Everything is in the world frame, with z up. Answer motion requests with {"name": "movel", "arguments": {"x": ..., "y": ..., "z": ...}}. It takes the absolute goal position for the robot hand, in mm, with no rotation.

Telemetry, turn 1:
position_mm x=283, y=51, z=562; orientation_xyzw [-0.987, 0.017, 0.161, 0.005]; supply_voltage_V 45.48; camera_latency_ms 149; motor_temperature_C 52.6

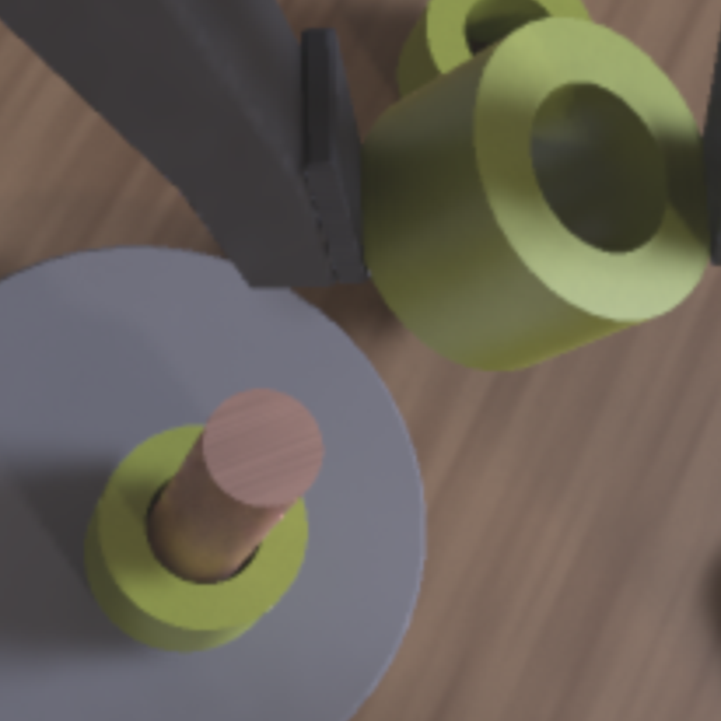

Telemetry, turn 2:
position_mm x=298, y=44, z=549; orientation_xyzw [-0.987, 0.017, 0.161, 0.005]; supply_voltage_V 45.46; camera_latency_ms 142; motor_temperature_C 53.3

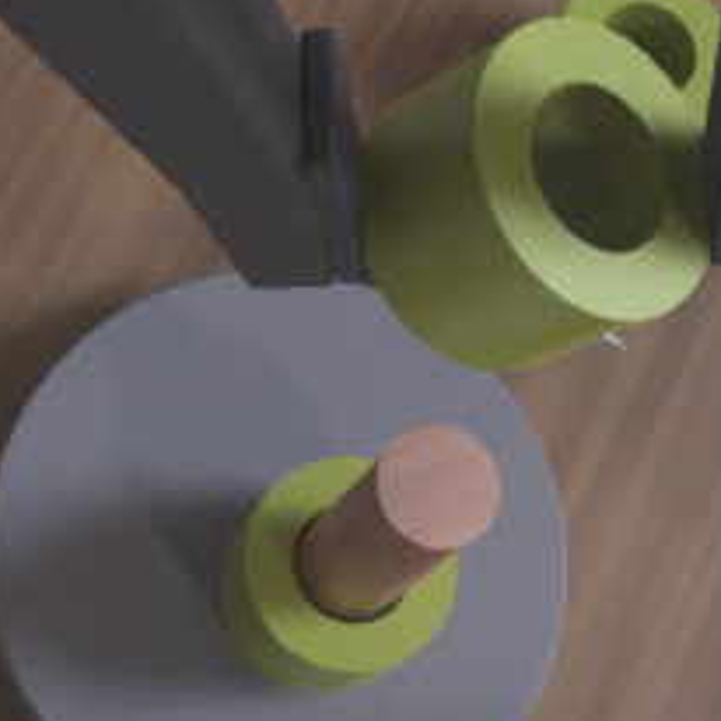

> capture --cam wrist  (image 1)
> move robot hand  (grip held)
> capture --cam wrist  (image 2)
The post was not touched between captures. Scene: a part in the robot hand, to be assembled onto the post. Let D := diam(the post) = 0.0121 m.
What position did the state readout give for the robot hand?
x=298, y=44, z=549
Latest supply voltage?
45.46 V
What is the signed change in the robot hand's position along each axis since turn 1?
x=15, y=-7, z=-13
